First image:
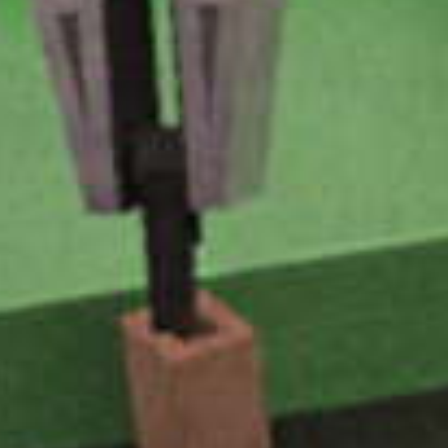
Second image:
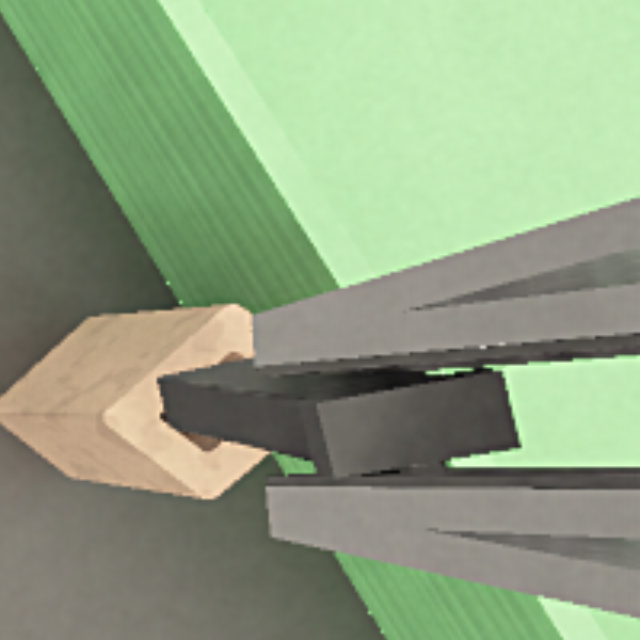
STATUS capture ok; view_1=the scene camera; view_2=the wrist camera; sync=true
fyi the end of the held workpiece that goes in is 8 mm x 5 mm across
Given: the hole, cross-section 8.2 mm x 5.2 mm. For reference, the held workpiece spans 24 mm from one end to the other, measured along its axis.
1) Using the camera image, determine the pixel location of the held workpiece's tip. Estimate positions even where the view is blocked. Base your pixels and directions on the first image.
(175, 316)
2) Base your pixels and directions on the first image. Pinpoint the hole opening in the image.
(187, 325)
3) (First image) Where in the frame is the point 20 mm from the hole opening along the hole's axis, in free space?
(168, 174)
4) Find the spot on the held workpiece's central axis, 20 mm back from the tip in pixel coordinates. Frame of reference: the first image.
(163, 173)
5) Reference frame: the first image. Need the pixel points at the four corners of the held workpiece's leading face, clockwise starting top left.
(157, 298), (198, 297), (193, 335), (151, 336)
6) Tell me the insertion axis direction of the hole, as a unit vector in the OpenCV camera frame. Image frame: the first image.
[0.07, 0.90, 0.43]
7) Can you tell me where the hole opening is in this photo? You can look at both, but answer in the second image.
(220, 402)
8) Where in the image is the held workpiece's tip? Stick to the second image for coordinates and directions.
(217, 392)
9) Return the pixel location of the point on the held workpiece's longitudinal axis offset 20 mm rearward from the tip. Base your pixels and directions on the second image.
(379, 419)
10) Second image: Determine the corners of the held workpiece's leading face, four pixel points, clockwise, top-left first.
(153, 376), (269, 353), (282, 408), (167, 429)
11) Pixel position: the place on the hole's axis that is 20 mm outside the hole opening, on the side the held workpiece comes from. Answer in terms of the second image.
(416, 408)
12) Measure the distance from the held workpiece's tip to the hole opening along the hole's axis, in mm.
2 mm
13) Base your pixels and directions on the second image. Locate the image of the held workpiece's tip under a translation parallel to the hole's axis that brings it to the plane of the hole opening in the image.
(203, 391)
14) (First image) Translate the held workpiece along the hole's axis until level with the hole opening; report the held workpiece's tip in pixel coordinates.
(176, 330)
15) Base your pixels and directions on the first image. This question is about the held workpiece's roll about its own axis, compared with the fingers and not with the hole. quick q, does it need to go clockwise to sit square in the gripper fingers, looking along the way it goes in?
yes
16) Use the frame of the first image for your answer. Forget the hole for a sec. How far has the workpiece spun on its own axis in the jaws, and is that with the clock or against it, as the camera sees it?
11 degrees against the clock
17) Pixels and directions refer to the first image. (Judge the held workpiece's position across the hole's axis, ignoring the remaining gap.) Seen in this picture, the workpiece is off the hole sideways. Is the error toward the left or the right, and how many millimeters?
Toward the left, 1 mm
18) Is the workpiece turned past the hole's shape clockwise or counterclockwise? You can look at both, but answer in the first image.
clockwise
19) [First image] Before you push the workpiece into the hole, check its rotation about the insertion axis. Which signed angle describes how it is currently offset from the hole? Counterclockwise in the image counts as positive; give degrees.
-33°
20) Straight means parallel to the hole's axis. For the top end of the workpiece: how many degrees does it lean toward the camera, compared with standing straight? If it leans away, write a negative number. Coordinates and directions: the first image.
+7°
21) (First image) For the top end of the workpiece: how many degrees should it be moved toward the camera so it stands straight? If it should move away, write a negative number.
-7°
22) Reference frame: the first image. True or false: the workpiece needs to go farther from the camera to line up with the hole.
True
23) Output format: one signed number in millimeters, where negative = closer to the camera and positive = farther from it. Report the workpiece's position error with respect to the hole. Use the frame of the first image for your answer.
-1
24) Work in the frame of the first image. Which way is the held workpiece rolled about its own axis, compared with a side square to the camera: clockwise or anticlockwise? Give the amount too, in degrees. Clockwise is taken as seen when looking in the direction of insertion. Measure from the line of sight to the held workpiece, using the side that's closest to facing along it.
Hard to tell from this view: somewhere between 23 deg clockwise and 8 deg anticlockwise. A closer look or another angle would help.
